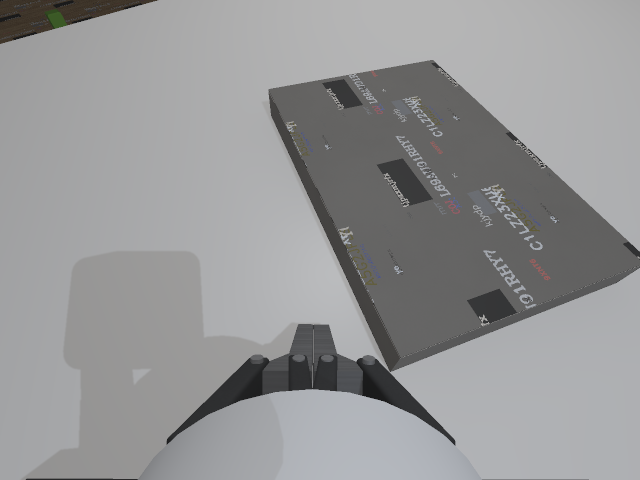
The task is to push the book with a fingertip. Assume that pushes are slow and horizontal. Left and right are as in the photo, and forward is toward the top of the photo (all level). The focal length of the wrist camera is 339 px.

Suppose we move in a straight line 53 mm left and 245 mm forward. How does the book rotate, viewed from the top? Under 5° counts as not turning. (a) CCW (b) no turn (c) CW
b
